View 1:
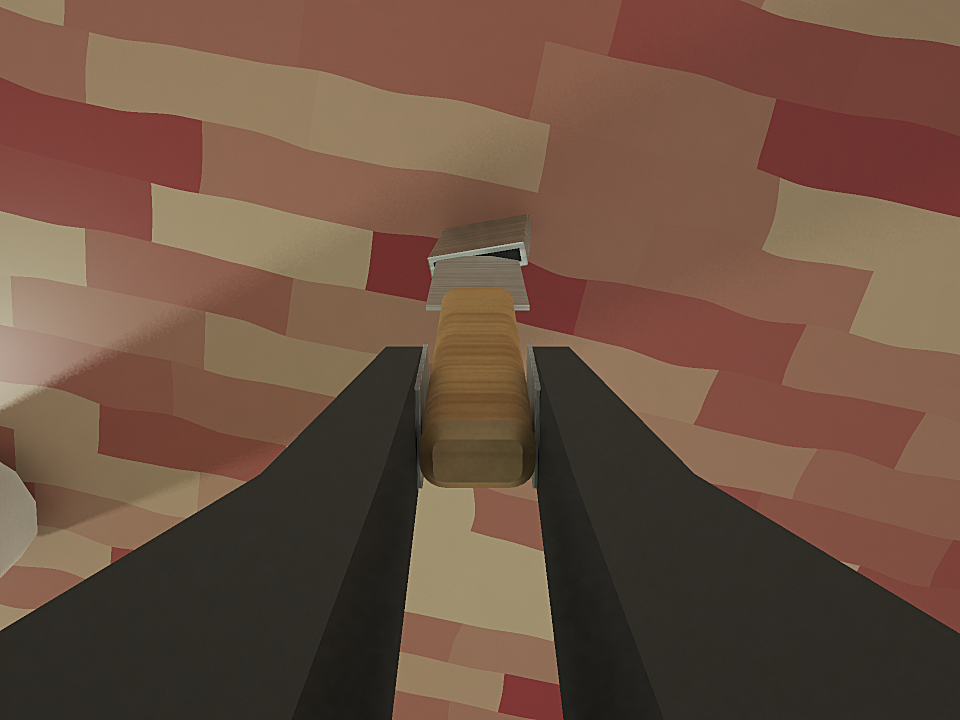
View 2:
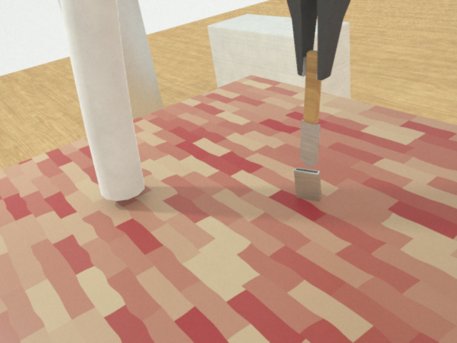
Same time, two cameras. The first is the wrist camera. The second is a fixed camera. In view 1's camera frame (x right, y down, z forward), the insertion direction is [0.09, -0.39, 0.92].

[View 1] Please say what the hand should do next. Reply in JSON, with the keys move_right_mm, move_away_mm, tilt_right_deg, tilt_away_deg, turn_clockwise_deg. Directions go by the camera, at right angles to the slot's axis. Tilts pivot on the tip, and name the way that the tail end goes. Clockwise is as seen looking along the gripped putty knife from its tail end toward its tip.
{"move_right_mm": 0.4, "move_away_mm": 2.8, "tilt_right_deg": -4, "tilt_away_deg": 5, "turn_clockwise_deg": -11}
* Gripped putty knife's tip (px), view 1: (477, 256)
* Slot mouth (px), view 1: (477, 261)
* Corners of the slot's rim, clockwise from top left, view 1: (433, 262), (519, 248), (521, 261), (436, 275)
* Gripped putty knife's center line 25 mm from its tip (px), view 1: (477, 276)
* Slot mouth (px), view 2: (306, 170)
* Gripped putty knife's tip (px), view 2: (308, 166)
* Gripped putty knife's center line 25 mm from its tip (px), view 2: (309, 147)
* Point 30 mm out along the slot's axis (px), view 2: (305, 148)
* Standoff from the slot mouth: 4.5 mm
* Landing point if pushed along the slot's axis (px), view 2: (308, 169)
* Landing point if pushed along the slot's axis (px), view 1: (479, 253)
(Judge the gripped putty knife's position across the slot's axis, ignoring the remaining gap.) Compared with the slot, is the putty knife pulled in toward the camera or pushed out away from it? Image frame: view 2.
Pushed out
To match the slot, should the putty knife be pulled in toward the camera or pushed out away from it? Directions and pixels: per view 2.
Pulled in
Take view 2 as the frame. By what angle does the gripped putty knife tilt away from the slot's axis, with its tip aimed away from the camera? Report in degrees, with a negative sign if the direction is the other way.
0.3
